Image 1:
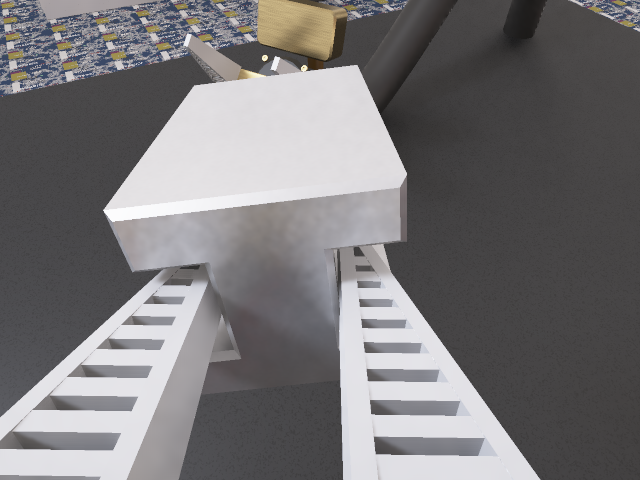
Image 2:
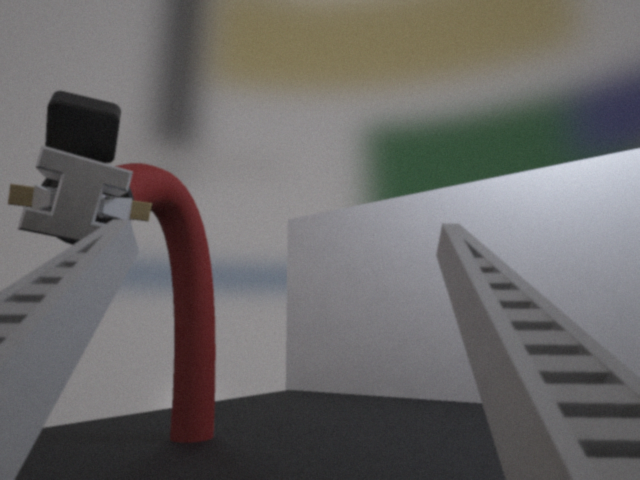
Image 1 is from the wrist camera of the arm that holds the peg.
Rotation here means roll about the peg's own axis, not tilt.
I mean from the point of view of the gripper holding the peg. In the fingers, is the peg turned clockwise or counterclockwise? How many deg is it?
7° counterclockwise
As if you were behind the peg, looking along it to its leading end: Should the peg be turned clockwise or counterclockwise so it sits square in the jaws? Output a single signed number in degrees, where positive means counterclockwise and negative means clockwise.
-7
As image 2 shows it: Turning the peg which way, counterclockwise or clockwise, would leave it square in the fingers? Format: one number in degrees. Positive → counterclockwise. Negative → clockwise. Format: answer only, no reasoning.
7
